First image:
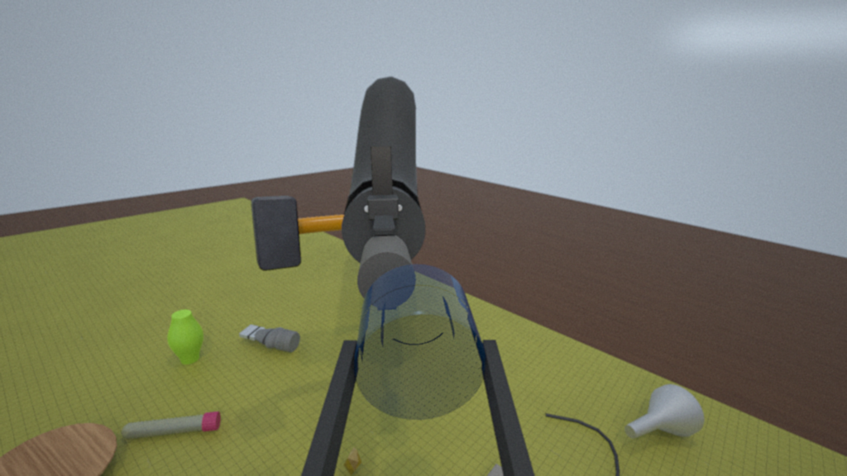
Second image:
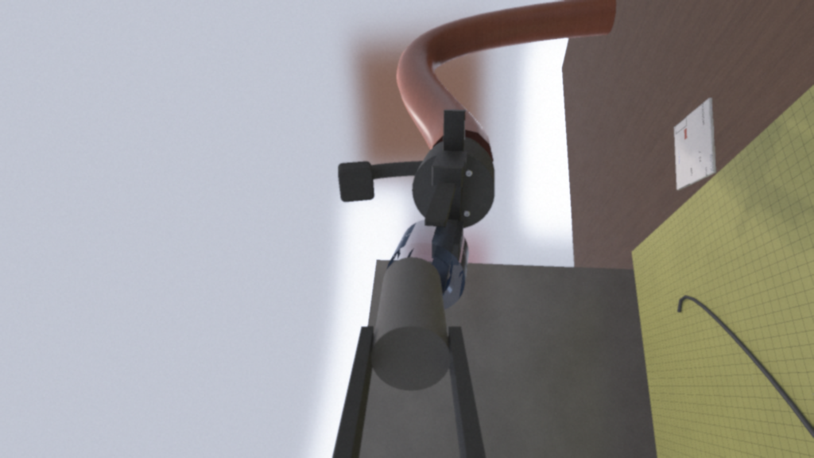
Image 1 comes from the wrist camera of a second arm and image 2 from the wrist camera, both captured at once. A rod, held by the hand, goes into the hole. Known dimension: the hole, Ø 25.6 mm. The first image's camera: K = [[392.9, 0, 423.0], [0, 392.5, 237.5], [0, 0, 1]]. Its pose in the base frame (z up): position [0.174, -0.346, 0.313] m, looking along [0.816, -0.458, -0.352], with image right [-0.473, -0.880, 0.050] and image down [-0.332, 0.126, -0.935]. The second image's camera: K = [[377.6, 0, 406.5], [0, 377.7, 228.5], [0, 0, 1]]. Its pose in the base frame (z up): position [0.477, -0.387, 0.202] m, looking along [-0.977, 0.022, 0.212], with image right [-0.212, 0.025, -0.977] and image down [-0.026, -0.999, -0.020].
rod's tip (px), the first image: (386, 280)
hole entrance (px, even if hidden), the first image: (415, 312)
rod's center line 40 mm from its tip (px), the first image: (385, 259)
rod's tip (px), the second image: (411, 283)
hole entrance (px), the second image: (424, 278)
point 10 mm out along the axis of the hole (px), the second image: (421, 289)
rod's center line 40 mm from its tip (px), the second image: (410, 340)
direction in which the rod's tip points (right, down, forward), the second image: [0.02, -0.36, 0.93]
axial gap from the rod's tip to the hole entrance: 0.0232 m
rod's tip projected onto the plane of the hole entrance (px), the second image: (420, 258)
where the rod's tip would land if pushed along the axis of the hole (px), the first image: (385, 308)

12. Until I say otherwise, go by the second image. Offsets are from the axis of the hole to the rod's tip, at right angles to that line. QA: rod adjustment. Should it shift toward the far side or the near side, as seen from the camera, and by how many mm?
Far side, 10.1 mm

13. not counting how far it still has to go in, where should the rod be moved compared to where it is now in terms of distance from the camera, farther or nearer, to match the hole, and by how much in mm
farther, 10.1 mm

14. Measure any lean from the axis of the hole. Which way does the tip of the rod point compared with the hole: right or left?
Left

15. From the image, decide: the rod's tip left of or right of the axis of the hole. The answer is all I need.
left

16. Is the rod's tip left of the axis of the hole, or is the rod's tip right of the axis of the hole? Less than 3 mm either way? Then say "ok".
left

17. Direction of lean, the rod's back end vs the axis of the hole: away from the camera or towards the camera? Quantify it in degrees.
towards, 5°

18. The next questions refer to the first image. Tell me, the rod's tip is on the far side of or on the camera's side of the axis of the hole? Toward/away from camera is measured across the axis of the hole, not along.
camera's side

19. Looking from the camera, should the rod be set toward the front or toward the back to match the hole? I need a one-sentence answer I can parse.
It should be set toward the back.

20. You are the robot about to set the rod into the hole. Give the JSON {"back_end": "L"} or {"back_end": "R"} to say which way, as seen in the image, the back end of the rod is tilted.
{"back_end": "L"}

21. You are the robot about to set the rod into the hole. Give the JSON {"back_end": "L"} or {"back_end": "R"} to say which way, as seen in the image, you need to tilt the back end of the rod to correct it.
{"back_end": "R"}
